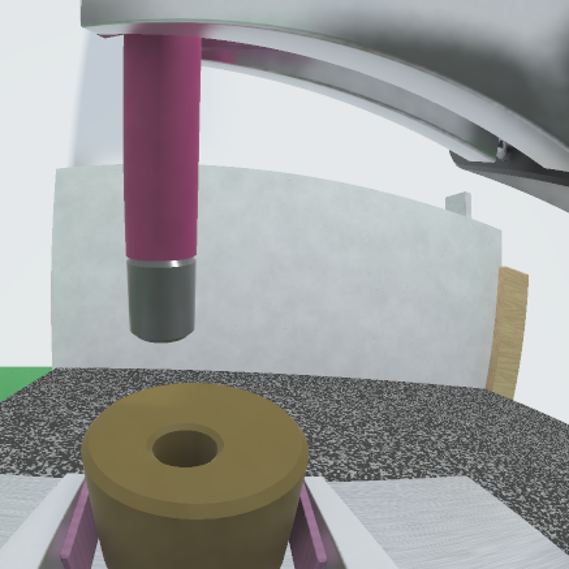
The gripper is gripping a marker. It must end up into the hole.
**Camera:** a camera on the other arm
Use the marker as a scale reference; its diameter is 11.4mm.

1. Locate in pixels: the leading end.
[162, 331]

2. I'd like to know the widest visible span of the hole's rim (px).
66 px

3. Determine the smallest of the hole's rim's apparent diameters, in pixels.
38 px

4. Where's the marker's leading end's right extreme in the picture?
[188, 331]

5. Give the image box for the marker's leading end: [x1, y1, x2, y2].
[135, 322, 188, 343]

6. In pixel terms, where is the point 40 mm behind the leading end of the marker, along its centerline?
[161, 94]

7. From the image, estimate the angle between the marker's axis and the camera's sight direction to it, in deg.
67°

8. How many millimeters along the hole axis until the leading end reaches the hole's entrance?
23 mm

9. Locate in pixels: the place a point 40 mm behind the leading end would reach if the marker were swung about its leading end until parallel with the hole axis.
[159, 100]

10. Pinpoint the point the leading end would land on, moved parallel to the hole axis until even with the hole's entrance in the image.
[165, 438]

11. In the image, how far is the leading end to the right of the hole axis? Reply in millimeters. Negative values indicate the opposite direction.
-4

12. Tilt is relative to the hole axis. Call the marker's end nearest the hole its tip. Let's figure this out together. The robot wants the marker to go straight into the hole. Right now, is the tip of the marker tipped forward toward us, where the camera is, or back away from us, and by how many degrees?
Back away from us, 5 degrees.

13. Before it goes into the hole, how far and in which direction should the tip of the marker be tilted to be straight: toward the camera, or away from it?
5° toward the camera

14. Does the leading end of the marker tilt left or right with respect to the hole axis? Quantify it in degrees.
Left, 1°

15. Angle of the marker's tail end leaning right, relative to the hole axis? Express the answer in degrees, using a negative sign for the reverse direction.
+1

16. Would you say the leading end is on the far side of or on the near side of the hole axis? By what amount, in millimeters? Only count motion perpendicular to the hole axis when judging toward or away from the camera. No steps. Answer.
Far side, 2 mm

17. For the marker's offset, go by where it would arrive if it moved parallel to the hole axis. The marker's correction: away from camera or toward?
Toward the camera.
